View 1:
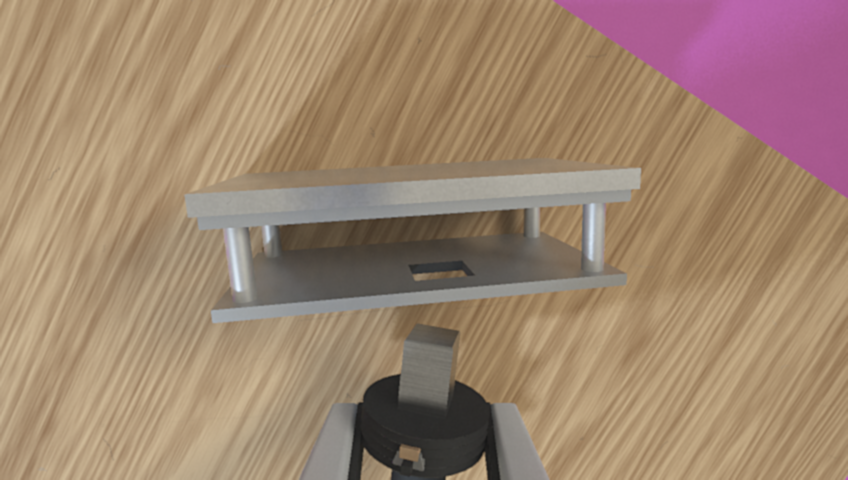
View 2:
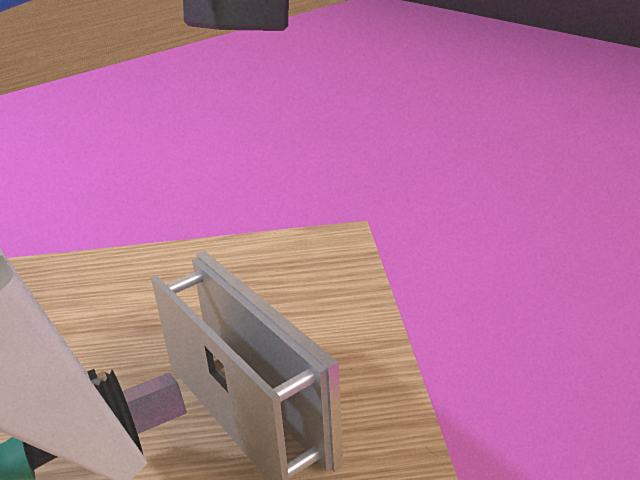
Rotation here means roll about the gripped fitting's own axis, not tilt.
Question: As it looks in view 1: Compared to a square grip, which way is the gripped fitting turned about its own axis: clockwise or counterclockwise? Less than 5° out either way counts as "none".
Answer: clockwise
